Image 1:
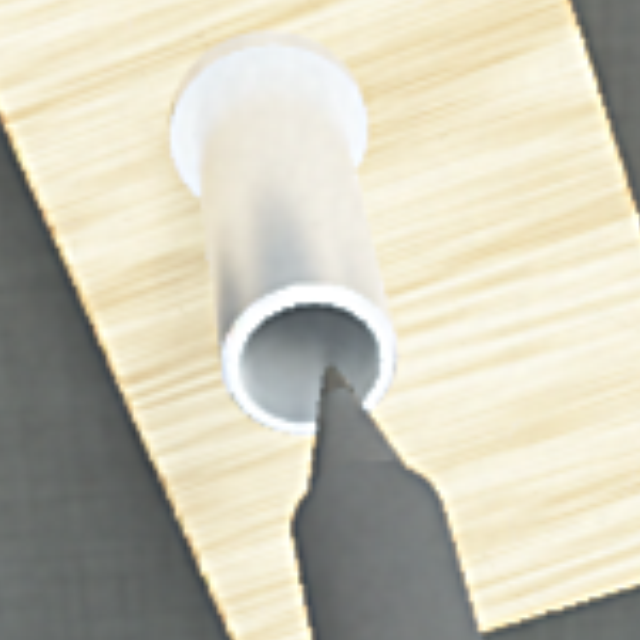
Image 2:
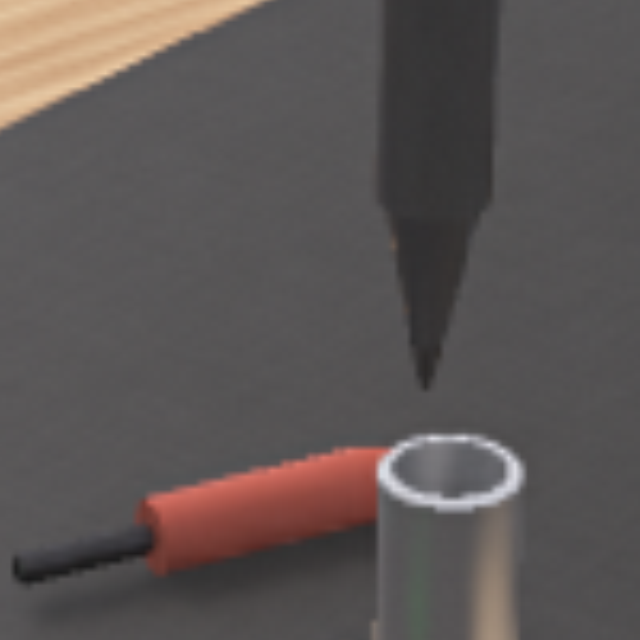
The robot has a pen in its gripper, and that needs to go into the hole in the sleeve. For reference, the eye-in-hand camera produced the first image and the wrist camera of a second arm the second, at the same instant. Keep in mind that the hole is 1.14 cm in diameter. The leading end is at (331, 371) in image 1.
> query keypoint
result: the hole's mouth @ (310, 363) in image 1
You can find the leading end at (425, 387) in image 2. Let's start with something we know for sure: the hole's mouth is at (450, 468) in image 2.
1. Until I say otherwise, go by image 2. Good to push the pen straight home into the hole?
No. Move the pen 2.5 mm to the right and 3.0 mm nearer to the camera. Then guide it straight in.
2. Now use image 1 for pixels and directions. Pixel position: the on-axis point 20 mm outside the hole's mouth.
(336, 511)
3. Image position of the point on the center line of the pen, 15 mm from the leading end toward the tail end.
(358, 485)
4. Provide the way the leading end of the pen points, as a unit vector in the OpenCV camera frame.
[-0.04, -0.50, 0.87]
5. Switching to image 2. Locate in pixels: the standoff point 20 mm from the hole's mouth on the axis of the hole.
(454, 280)
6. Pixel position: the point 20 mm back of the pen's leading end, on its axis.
(433, 195)
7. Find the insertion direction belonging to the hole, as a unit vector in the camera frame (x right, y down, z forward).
[0.02, 0.89, 0.45]
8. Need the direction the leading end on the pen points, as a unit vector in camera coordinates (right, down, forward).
[0.00, 0.90, 0.43]
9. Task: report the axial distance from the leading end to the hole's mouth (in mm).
7.2 mm
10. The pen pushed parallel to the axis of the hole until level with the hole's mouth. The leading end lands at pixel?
(424, 452)
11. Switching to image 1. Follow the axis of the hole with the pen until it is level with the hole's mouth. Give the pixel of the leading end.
(321, 322)
